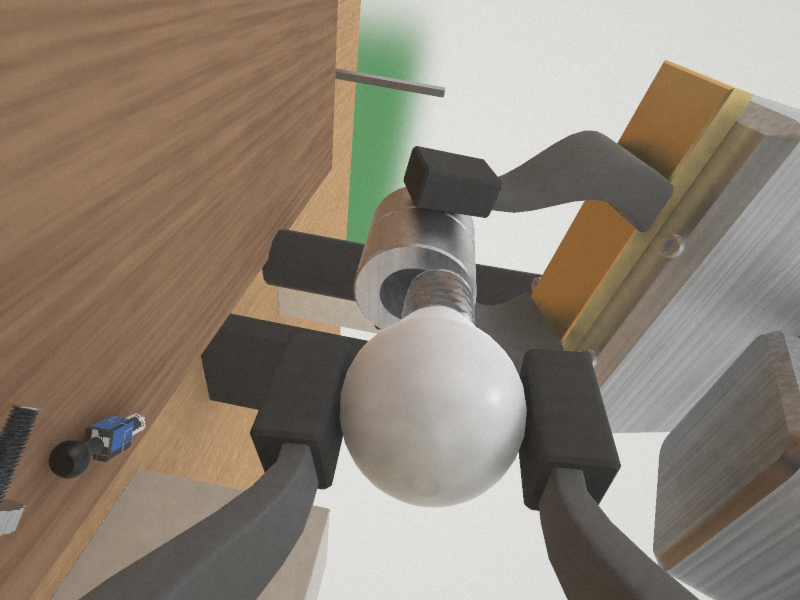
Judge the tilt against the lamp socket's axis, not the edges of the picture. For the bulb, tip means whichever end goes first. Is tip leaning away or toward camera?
away
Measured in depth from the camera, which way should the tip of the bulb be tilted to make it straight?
Toward the camera
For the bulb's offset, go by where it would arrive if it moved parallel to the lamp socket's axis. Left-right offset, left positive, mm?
-5 mm
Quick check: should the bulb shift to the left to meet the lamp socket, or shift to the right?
It should shift to the left.
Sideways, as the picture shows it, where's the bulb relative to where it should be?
Too far right
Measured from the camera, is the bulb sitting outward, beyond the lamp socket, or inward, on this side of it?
Inward
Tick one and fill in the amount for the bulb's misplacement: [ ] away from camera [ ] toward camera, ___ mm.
Toward camera, 5 mm
